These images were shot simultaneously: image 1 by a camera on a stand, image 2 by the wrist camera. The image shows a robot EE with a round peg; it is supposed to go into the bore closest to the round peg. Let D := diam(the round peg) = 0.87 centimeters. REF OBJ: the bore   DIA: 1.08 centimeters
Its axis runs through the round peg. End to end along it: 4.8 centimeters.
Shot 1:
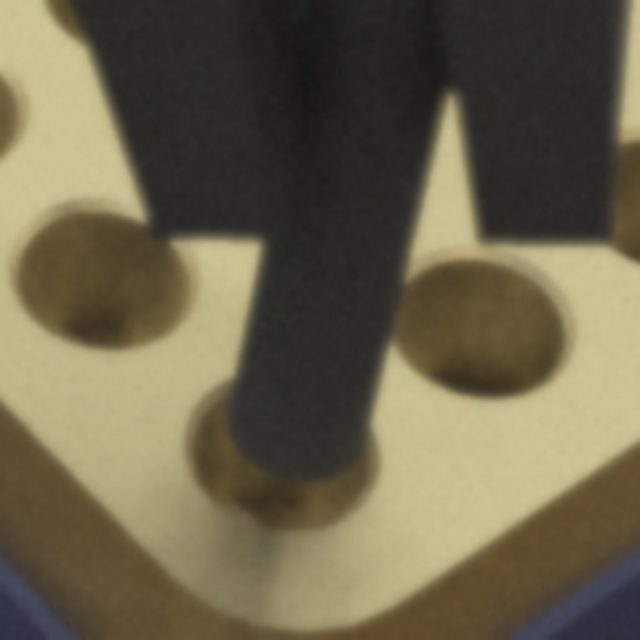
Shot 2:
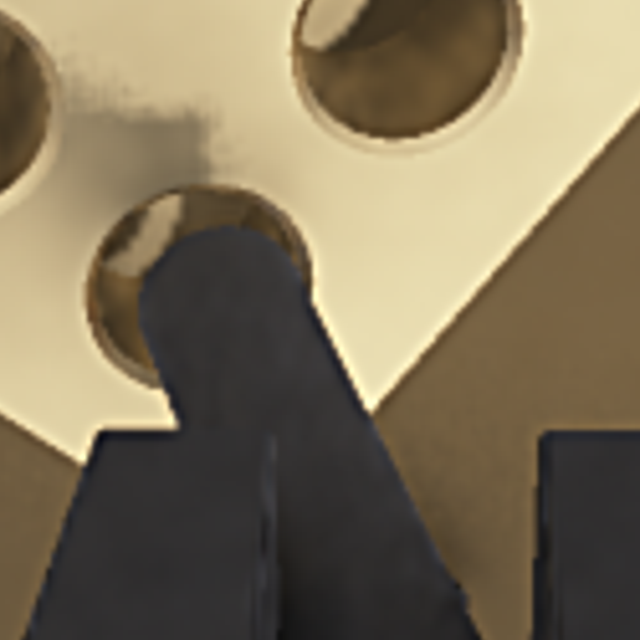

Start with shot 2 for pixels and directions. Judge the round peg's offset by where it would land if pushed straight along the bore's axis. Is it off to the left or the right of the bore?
right
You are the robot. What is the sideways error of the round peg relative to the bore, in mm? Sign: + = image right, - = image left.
+0.7 mm
